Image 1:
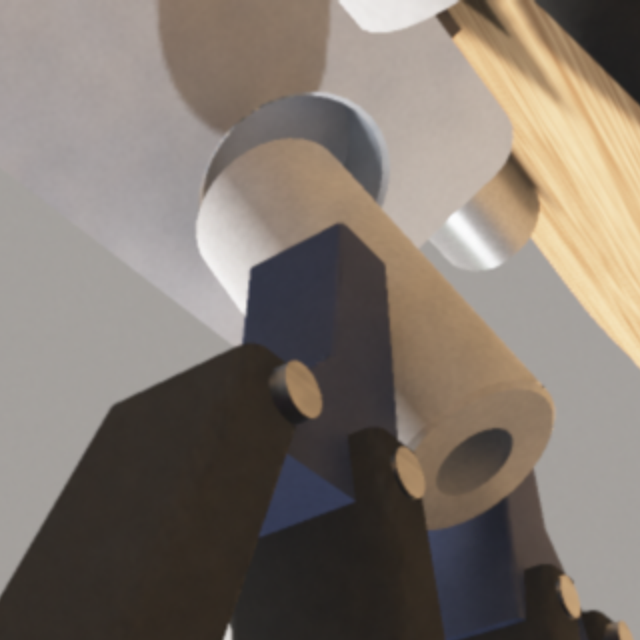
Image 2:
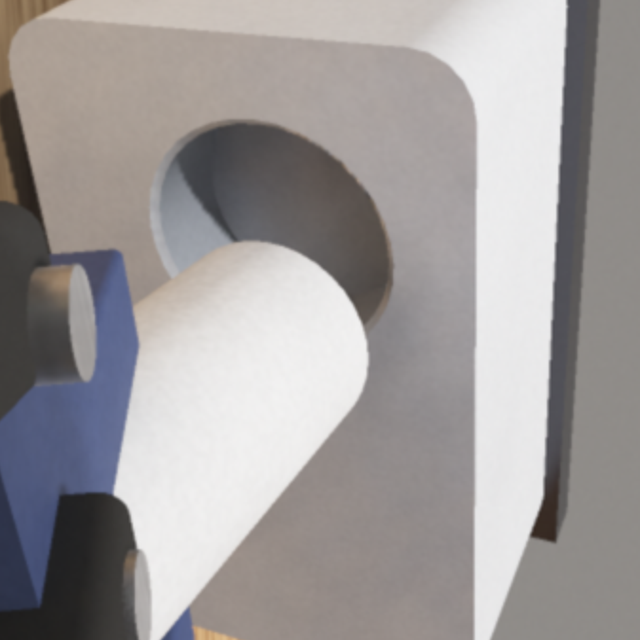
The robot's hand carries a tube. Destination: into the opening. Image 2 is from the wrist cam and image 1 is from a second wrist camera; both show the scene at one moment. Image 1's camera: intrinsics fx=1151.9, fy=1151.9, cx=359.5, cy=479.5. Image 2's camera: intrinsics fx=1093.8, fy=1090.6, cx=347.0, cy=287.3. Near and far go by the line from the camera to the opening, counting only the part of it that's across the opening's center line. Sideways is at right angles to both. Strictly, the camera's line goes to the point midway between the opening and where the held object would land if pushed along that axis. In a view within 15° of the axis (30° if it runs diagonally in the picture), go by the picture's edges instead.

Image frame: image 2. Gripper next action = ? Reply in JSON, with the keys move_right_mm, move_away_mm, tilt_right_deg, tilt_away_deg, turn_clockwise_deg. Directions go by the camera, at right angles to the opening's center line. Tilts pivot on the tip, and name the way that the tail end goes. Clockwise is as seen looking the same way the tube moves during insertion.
{"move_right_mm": -6.2, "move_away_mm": -2.3, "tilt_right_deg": 5, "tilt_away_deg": 6, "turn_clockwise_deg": 0}
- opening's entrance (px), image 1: [297, 191]
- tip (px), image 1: [272, 213]
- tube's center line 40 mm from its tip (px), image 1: [446, 427]
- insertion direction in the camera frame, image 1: [-0.41, -0.63, 0.66]
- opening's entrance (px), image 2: [267, 245]
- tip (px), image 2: [269, 340]
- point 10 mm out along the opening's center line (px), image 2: [218, 296]
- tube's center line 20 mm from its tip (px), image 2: [154, 446]
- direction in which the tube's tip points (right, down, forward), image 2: [0.39, -0.38, 0.84]
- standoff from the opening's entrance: 7.6 mm
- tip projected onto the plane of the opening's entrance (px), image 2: [302, 299]
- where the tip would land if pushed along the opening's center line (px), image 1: [250, 184]
